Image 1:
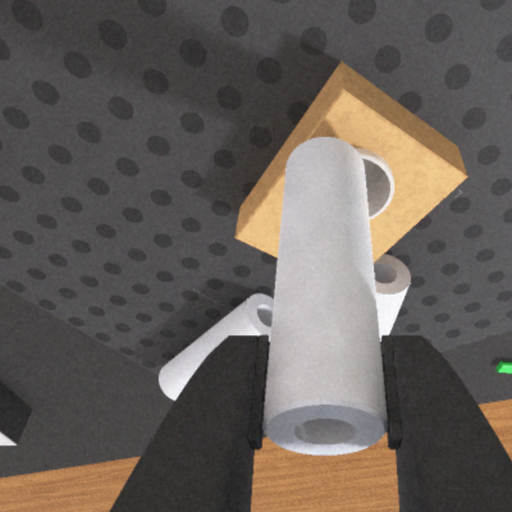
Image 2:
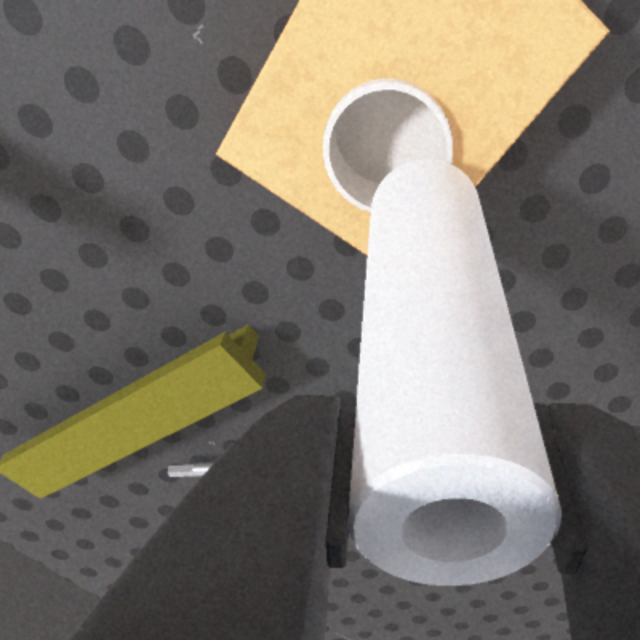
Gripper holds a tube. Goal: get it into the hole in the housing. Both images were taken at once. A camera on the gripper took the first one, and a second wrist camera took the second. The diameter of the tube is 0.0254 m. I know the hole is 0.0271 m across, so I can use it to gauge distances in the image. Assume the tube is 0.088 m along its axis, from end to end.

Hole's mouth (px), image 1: (351, 191)
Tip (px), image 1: (325, 172)
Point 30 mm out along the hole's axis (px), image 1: (355, 251)
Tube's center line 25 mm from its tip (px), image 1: (325, 224)
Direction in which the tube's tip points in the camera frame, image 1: [0.00, -0.77, 0.63]
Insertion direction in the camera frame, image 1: [0.00, -0.77, 0.63]
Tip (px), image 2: (425, 213)
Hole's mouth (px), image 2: (388, 153)
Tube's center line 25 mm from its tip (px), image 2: (430, 266)
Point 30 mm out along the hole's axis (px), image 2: (386, 209)
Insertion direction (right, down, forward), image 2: [0.01, -0.65, 0.76]
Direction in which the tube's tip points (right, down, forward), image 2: [0.01, -0.65, 0.76]
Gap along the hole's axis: 5.6 mm
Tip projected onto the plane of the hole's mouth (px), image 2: (424, 203)
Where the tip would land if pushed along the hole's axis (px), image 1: (325, 162)

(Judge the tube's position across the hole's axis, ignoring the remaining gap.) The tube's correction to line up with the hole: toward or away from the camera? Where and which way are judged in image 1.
Away

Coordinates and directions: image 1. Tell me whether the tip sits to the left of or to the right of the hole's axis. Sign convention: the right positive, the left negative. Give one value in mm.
-8.6

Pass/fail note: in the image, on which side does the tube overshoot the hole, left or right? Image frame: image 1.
Left

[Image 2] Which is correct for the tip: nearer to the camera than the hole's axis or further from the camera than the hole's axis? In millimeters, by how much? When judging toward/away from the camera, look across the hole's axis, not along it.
12.3 mm further

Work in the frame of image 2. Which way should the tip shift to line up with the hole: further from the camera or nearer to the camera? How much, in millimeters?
12.3 mm nearer
